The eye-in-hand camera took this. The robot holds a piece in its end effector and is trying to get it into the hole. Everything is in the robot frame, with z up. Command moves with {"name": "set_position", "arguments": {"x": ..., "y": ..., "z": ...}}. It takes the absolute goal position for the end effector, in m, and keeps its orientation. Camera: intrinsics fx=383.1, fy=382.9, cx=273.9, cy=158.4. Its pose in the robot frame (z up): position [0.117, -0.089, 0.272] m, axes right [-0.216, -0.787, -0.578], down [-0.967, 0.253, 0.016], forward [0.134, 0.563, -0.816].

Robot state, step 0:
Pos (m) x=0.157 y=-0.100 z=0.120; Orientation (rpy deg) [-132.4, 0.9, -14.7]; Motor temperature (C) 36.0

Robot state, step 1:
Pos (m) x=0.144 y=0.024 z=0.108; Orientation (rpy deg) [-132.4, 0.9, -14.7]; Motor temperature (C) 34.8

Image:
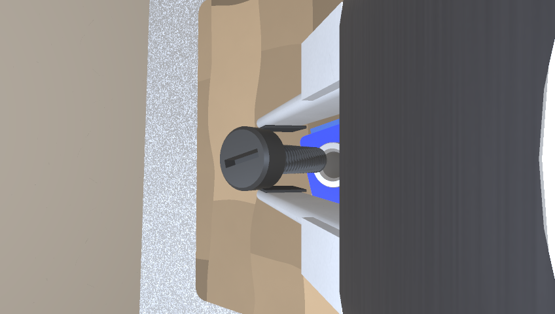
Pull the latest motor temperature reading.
34.8 C
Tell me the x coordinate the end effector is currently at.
0.144
